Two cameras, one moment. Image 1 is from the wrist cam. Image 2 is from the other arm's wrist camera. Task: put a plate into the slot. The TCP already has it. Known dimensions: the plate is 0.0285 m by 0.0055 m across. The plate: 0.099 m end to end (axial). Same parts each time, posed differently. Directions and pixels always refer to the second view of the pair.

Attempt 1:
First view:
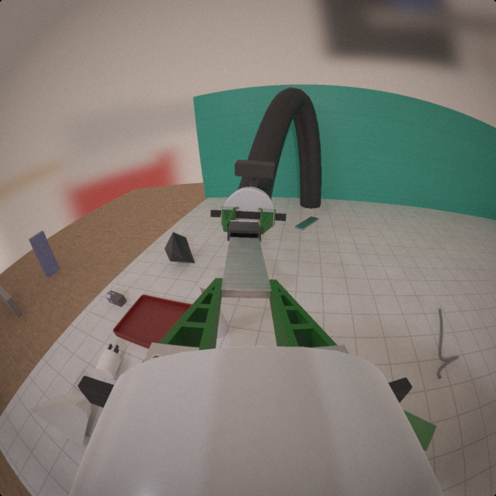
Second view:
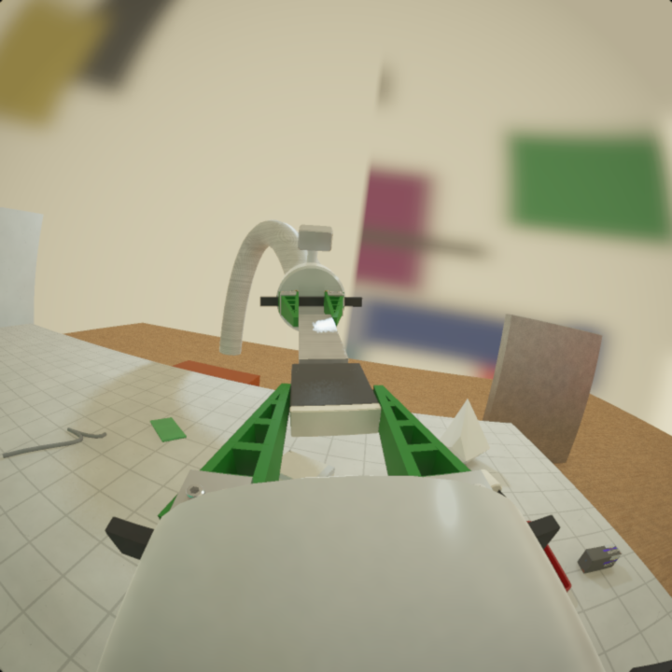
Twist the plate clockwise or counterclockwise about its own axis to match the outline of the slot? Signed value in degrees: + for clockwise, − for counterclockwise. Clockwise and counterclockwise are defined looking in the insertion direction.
0
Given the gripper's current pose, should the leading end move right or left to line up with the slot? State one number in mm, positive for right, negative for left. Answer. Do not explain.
0
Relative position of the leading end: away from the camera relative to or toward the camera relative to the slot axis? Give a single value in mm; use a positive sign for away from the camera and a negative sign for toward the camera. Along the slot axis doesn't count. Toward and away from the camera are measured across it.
0

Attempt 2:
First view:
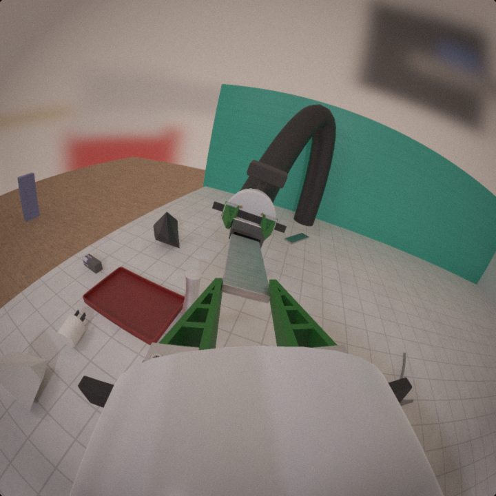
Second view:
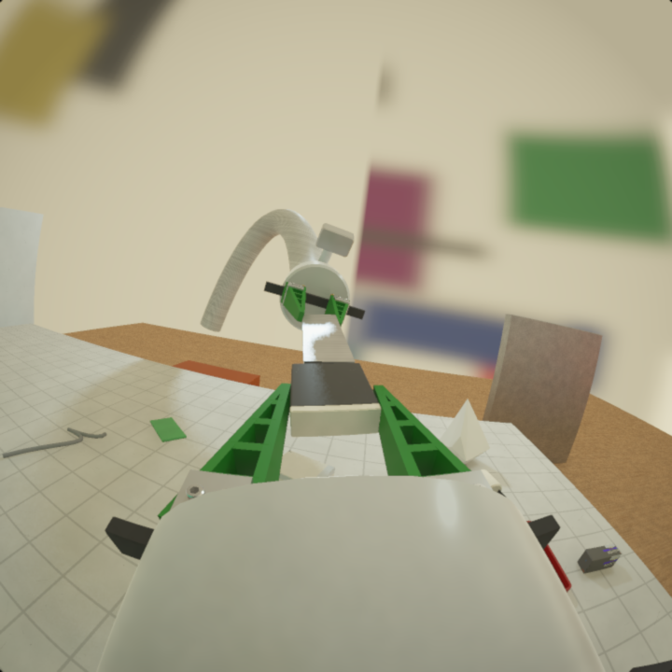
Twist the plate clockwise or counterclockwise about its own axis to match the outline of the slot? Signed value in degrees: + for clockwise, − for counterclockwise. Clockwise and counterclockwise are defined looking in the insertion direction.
+1
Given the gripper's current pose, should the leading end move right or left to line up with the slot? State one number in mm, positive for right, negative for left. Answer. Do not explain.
-3

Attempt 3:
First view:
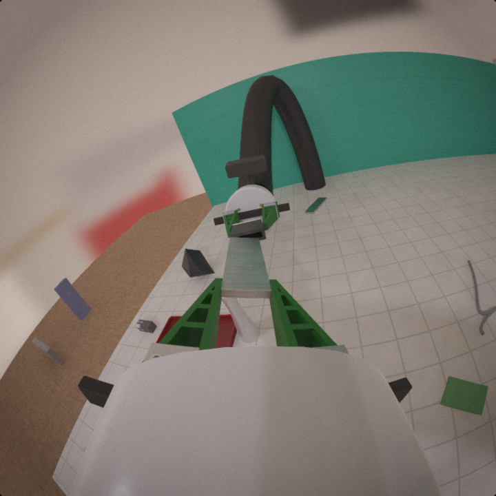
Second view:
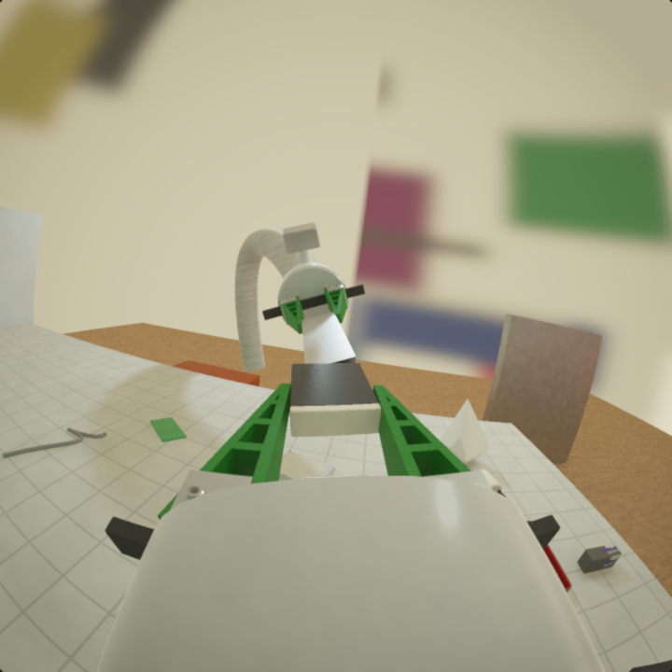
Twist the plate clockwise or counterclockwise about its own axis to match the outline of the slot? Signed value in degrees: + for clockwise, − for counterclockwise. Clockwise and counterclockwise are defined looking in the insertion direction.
-15
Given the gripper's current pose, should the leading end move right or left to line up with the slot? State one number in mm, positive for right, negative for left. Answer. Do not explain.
-4

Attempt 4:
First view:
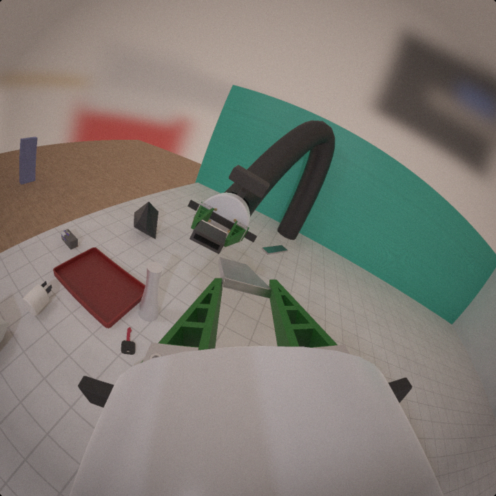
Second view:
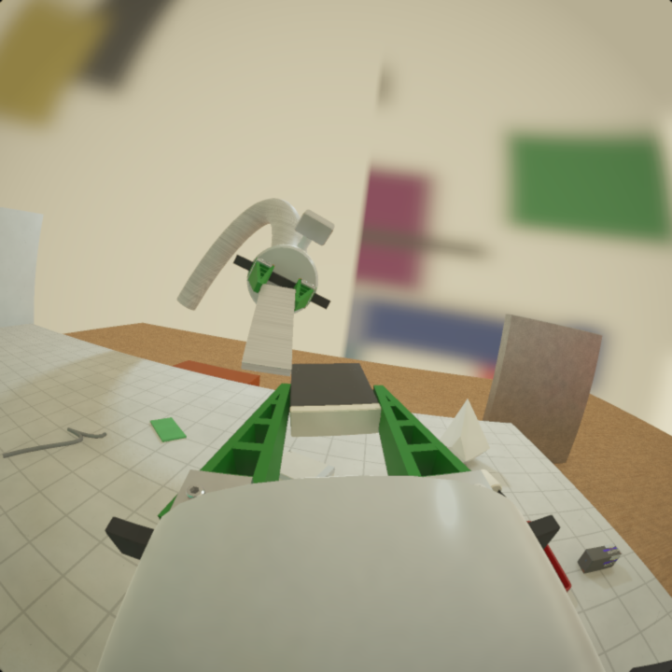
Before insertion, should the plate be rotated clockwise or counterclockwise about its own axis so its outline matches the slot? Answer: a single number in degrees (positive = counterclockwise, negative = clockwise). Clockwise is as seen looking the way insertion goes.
-11
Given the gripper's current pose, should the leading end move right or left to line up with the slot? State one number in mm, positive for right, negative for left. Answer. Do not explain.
+33
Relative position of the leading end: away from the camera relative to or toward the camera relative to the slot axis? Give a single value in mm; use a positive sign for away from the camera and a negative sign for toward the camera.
+4

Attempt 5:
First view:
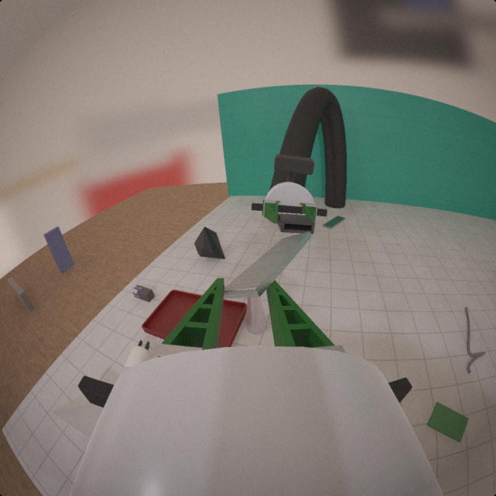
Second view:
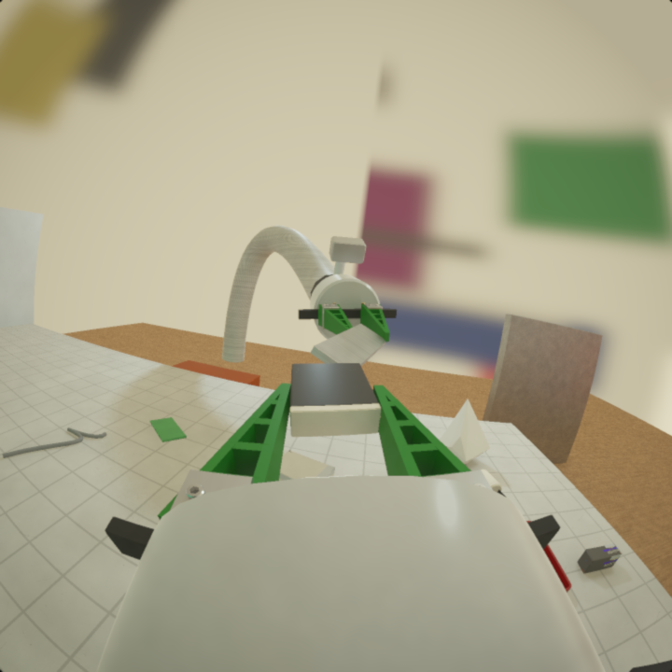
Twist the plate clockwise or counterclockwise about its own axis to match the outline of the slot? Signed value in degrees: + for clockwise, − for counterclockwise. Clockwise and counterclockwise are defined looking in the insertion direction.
+27
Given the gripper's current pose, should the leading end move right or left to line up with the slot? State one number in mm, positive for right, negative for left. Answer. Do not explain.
-4
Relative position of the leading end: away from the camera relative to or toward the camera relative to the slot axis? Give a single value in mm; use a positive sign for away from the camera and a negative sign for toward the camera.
+5

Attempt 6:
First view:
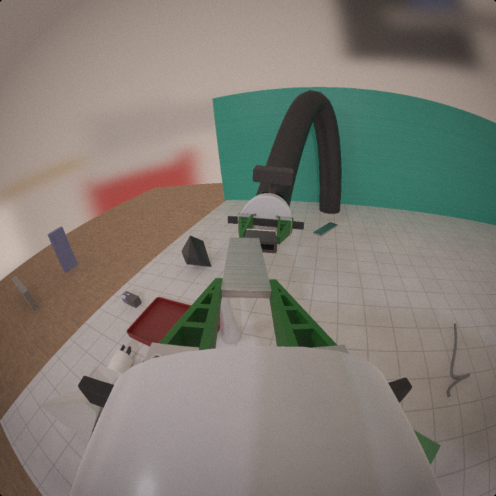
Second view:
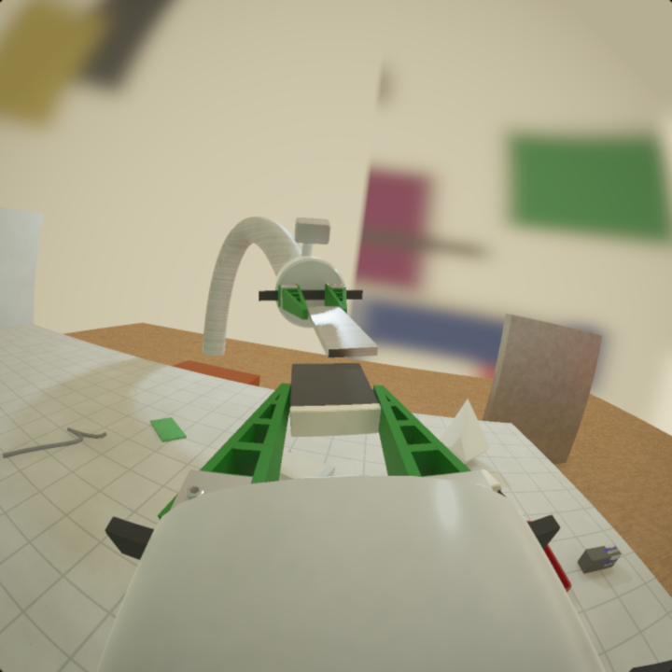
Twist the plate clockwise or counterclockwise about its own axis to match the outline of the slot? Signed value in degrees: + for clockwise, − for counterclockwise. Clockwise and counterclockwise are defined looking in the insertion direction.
0
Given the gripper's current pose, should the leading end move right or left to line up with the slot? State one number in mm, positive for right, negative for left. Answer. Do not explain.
-18
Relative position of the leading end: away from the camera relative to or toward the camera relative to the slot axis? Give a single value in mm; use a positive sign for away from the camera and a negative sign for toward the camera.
-3
